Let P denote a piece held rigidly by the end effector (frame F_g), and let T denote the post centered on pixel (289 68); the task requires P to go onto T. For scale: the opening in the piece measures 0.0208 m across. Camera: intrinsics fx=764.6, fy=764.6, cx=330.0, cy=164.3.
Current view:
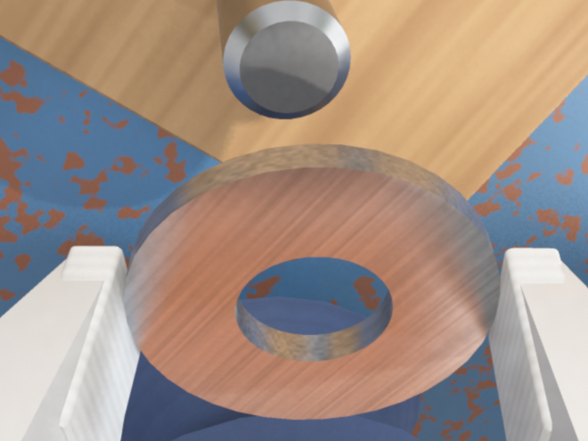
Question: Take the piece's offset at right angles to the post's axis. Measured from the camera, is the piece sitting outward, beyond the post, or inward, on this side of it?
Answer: Outward
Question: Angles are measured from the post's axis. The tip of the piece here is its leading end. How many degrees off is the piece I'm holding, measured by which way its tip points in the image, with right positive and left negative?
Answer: 7°
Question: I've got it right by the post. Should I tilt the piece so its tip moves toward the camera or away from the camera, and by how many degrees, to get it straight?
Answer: Tip away from the camera, 6°
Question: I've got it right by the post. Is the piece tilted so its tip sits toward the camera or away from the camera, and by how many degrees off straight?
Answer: Tip toward the camera, 6°
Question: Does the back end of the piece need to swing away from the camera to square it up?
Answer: No
